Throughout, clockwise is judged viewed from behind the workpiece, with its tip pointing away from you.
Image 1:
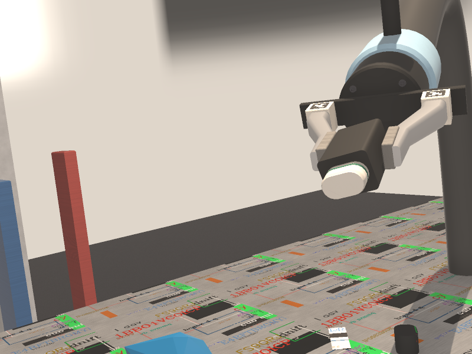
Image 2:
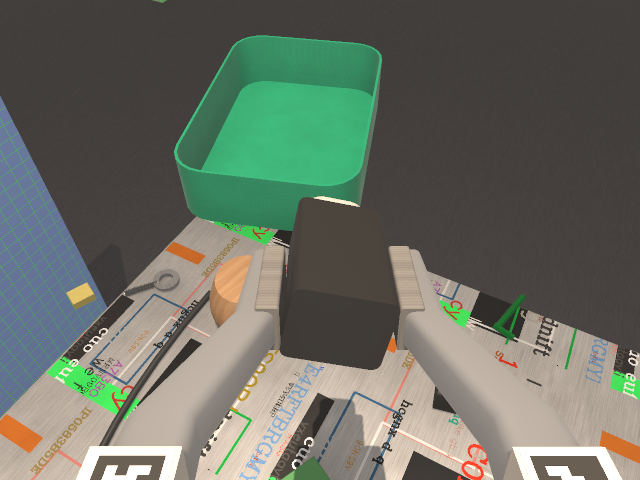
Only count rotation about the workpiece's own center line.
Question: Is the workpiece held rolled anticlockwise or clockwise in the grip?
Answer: clockwise
